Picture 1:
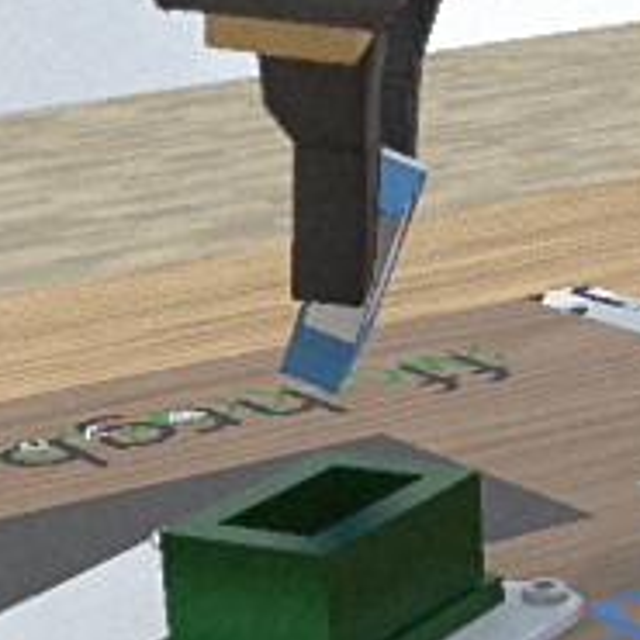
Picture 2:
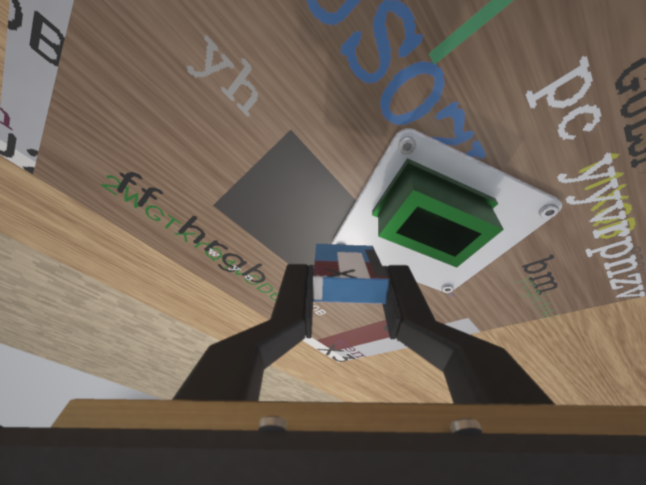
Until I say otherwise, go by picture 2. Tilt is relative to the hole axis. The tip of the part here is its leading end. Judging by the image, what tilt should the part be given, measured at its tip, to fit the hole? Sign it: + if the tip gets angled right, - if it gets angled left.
12.1°
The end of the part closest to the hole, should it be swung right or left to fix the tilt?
It should be swung right.
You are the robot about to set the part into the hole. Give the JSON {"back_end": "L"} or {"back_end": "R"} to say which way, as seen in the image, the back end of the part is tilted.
{"back_end": "R"}
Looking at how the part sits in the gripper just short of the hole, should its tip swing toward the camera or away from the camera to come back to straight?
Its tip should swing 21.5° toward the camera.
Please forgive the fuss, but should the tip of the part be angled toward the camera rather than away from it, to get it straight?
Yes
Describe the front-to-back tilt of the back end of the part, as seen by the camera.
Leaning toward the camera
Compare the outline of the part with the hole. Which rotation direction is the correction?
Clockwise
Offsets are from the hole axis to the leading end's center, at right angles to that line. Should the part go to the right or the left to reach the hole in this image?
The right
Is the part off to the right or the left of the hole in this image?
The left
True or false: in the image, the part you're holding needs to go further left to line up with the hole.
False
